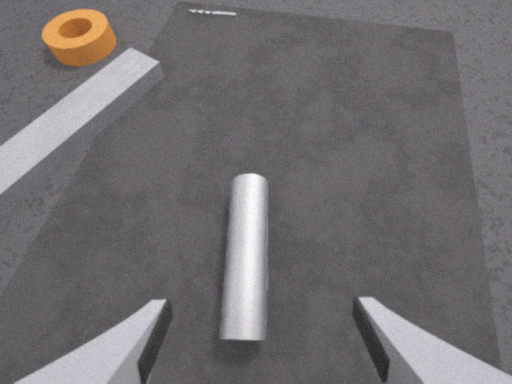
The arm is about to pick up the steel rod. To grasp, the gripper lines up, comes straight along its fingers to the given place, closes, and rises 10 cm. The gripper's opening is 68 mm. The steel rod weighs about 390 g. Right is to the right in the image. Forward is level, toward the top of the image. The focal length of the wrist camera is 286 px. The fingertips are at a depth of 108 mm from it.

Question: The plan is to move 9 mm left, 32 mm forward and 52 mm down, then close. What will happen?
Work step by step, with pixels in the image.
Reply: Open fingertips: [188, 259] and [303, 257]
Their height above the table: 18 mm
Way in: clear.
The fingers overlap it by 14 mm from their tips.
Width at the pads: 24 mm
Once gripped, the pads press on it about 15° from head-on.
Weight: about 390 g
Center of mass: [247, 251]
The pads can hold that.
Answer: It's held firmly, and lifts cleanly.
